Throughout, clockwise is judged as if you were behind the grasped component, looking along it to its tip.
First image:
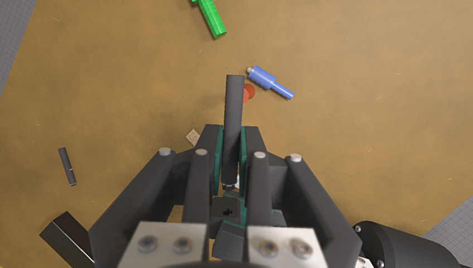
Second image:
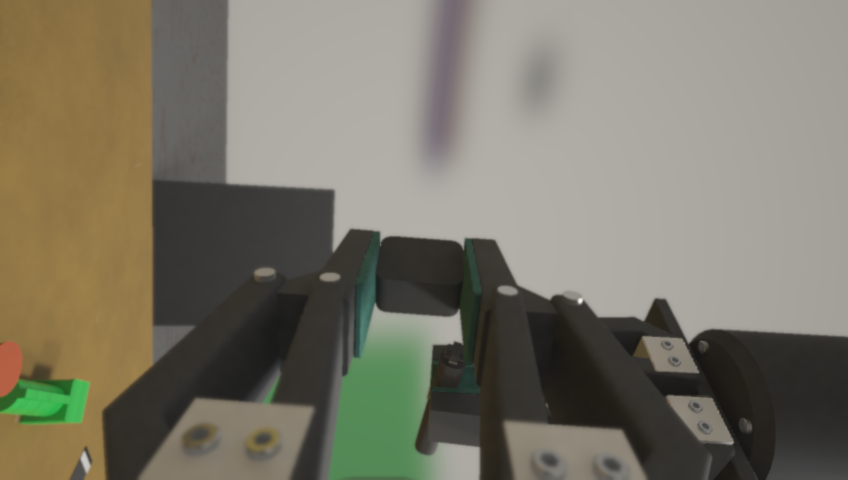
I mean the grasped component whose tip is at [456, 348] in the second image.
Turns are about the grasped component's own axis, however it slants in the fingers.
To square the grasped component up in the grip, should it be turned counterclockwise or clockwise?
clockwise
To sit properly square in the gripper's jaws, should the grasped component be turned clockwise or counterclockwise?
clockwise
